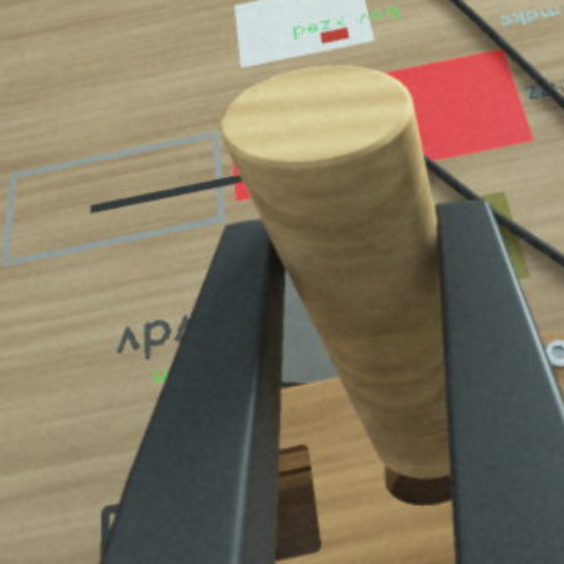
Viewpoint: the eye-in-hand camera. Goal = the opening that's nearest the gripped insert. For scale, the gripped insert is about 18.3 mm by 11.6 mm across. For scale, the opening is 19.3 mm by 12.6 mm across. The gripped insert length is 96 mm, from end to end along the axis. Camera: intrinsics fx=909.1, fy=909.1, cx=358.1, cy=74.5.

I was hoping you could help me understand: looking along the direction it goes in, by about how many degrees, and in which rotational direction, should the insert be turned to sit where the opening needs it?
10° counterclockwise
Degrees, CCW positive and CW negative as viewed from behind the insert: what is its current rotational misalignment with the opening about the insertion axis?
-10°
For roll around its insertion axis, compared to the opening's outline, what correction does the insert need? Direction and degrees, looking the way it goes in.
Counterclockwise 10°
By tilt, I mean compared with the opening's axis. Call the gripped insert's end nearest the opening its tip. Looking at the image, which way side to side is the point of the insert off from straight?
Right
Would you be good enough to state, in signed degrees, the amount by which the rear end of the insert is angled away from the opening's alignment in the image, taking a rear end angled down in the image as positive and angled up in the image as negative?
-2°
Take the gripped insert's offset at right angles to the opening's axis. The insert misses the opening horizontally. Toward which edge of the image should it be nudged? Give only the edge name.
left
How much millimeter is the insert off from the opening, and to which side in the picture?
0.9 mm to the right
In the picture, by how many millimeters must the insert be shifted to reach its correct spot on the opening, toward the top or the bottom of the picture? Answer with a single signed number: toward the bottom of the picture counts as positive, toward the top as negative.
-2.3 mm
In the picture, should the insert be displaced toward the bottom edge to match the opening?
No
